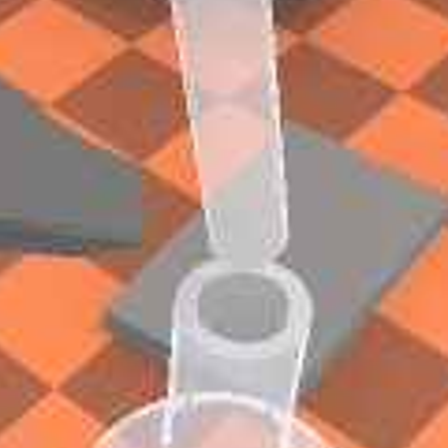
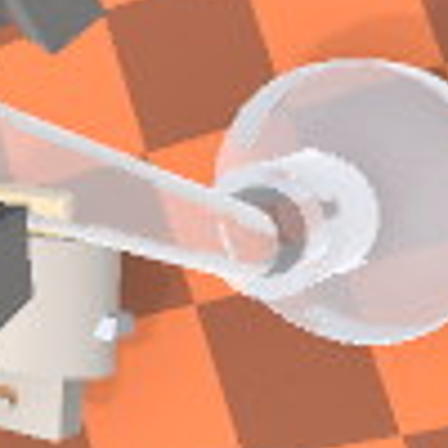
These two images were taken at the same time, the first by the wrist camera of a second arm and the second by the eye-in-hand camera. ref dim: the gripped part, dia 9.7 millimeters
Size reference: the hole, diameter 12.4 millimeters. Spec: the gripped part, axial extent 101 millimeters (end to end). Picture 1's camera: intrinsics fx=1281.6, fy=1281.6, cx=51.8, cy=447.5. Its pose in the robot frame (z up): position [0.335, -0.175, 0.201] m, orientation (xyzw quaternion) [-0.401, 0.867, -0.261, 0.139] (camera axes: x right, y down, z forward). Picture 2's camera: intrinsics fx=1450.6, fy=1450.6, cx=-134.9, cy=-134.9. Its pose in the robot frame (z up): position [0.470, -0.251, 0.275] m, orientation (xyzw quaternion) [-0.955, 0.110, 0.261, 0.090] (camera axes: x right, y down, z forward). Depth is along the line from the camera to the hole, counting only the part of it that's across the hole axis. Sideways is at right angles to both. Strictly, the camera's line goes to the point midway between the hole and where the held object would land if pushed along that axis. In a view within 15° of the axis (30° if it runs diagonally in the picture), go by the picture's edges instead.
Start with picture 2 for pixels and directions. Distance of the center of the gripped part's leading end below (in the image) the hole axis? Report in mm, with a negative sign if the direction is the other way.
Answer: 0.4
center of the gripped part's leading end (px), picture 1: (249, 237)
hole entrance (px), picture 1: (243, 306)
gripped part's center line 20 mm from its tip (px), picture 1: (235, 126)
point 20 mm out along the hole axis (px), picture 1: (258, 196)
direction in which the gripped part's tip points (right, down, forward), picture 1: [0.20, 0.47, 0.86]
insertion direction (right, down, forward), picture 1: [0.03, 0.56, 0.83]
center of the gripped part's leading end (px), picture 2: (241, 242)
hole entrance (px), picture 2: (261, 231)
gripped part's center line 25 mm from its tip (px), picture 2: (177, 220)
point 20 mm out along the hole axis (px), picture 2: (215, 247)
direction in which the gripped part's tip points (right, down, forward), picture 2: [0.51, 0.31, 0.80]
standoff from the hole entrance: 12.1 mm
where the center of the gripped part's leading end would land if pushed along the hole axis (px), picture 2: (268, 232)
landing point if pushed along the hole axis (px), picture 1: (240, 301)

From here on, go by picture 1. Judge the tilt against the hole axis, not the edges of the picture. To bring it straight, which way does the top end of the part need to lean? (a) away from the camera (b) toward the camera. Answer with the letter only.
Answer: a

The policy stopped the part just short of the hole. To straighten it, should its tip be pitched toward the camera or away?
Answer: Its tip should be pitched toward the camera.
